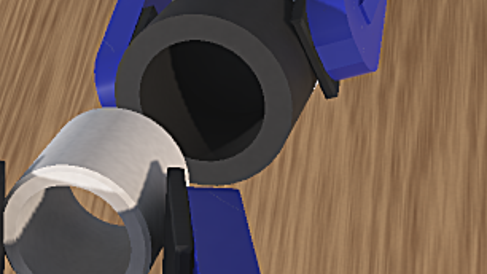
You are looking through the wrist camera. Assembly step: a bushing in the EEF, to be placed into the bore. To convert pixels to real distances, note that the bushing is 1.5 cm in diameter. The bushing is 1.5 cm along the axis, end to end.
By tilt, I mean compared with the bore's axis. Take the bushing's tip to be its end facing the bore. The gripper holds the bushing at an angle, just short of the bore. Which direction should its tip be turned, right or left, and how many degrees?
Right, 2 degrees
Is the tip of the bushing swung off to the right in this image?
No.
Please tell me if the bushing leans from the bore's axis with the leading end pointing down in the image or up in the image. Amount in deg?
0 degrees
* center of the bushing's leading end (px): [118, 175]
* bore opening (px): [201, 101]
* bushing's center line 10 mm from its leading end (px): [89, 217]
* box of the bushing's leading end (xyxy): [49, 108, 189, 241]
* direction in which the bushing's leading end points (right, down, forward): [0.36, -0.26, 0.90]
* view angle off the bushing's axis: 29 degrees
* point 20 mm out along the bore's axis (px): [151, 167]
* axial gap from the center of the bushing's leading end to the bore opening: 23 mm
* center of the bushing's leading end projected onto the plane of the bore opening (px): [179, 97]
